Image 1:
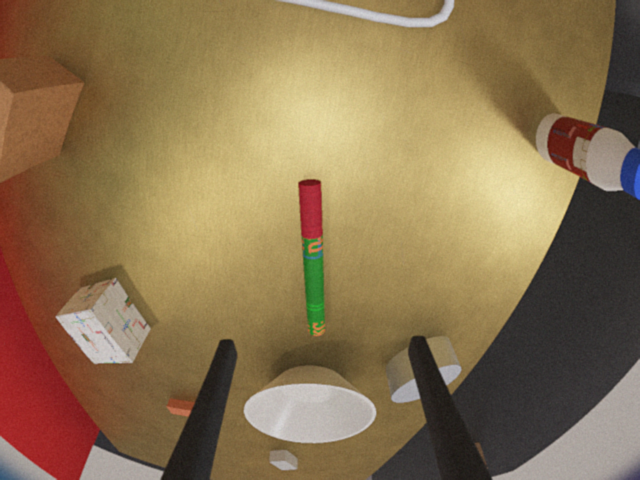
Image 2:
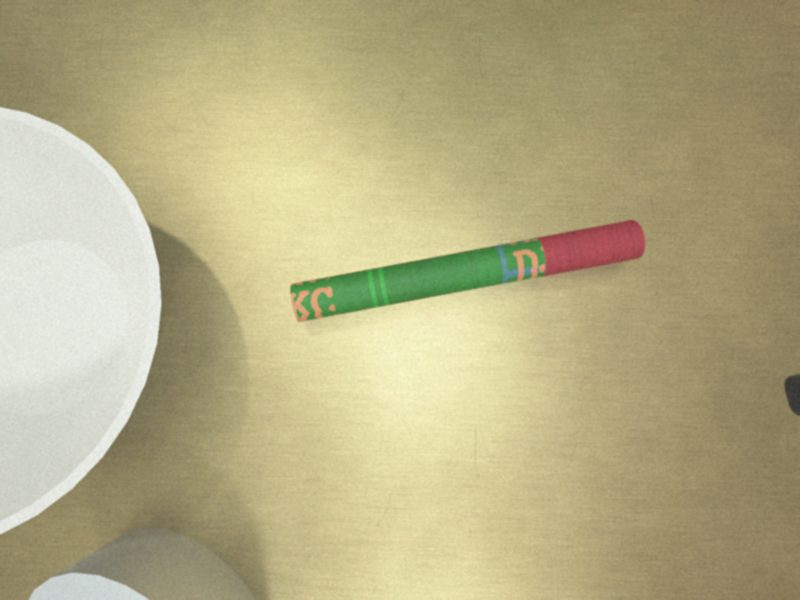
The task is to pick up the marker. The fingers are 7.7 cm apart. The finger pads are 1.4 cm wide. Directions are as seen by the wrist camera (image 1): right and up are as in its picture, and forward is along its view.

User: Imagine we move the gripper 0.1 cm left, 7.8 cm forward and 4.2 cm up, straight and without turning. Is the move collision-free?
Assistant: Yes
